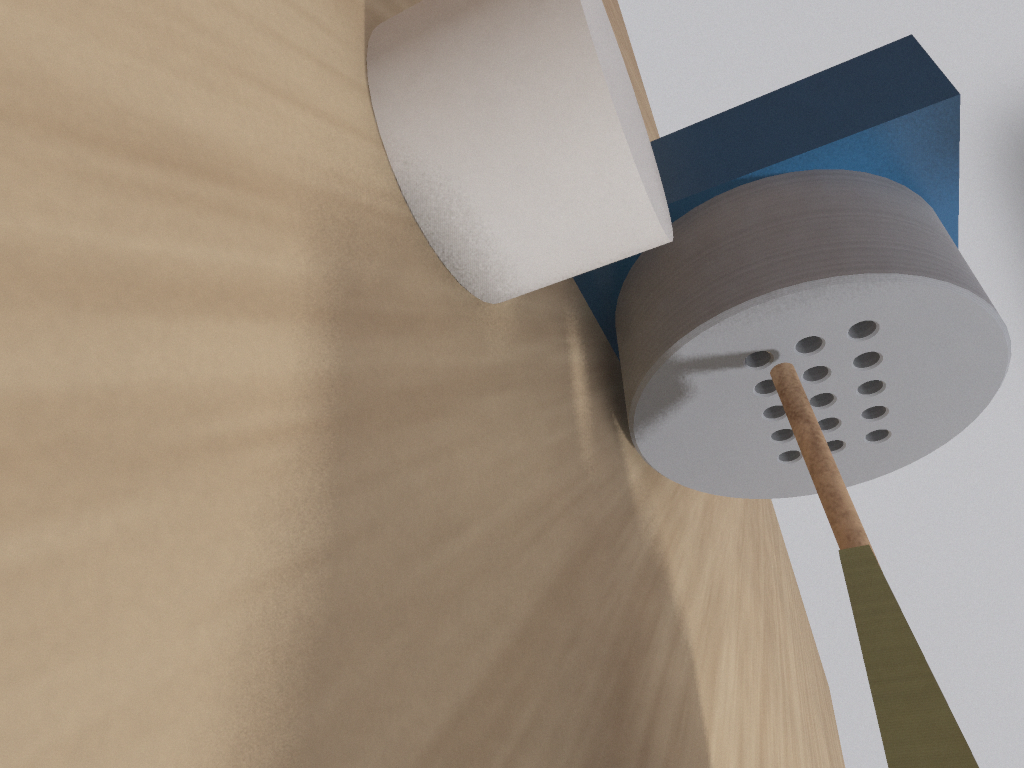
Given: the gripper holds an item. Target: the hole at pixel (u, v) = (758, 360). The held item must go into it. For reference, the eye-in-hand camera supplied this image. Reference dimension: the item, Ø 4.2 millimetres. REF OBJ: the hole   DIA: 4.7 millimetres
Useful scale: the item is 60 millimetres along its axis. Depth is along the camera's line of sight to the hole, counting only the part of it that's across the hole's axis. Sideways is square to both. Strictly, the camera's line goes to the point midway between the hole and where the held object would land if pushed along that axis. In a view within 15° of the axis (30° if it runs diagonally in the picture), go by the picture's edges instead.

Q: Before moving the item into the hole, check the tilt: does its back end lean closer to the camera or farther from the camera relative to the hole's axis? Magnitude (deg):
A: 0.0 degrees

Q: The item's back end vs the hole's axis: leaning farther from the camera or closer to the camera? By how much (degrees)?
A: 0.0 degrees

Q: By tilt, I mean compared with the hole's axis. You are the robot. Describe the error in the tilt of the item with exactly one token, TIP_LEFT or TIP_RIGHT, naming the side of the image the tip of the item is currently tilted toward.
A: TIP_LEFT

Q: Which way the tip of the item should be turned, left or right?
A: It should be turned to the right.
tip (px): (781, 369)
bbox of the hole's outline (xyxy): [745, 352, 771, 369]
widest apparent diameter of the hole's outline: 26 px
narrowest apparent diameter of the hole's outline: 15 px
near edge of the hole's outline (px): (756, 353)
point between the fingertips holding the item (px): (859, 572)
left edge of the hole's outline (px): (745, 364)
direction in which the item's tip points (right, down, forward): [-0.05, -0.76, 0.65]
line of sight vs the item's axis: 52.9 degrees
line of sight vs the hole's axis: 51.7 degrees
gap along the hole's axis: 3 mm
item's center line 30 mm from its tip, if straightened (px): (829, 517)
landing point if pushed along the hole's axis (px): (777, 355)
